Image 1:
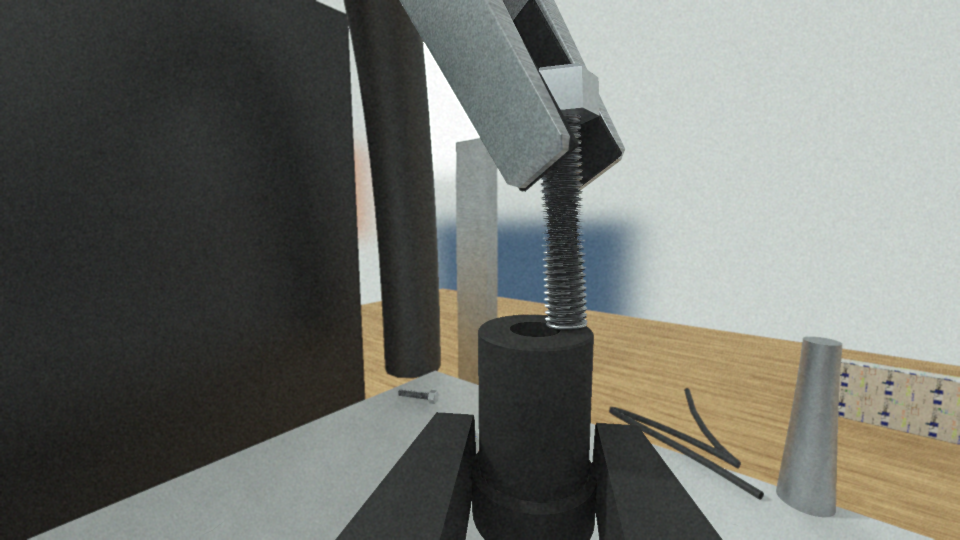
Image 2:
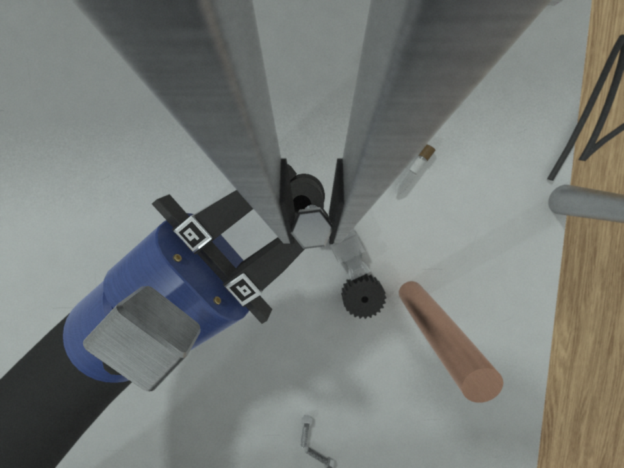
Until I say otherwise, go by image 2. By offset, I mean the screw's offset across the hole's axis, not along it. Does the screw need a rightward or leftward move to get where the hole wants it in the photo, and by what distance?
Leftward, 5.0 mm
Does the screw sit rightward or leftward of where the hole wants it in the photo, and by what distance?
Rightward, 5.0 mm
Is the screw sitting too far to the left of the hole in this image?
No
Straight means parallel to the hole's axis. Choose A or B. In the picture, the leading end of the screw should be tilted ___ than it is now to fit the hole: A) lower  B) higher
B
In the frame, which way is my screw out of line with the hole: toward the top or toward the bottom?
bottom
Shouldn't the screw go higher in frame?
Yes
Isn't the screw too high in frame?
No
